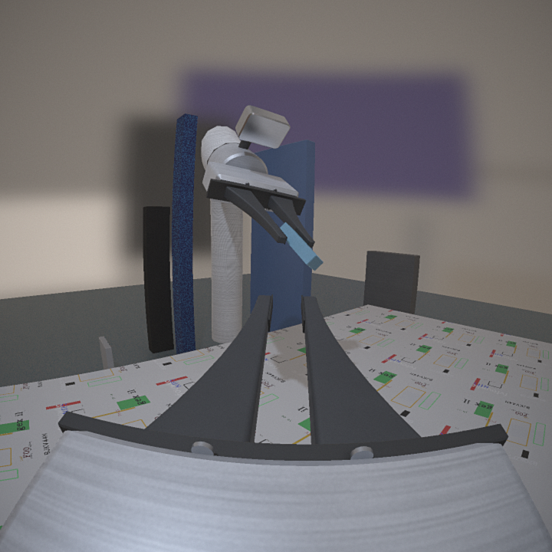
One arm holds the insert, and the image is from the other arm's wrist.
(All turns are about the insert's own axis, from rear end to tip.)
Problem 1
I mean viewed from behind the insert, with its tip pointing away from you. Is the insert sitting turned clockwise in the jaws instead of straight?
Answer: No
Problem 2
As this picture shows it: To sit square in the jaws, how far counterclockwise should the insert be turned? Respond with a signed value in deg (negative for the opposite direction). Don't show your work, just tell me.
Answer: +30
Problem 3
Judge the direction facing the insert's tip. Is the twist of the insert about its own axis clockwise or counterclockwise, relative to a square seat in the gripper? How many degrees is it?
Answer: 30° clockwise
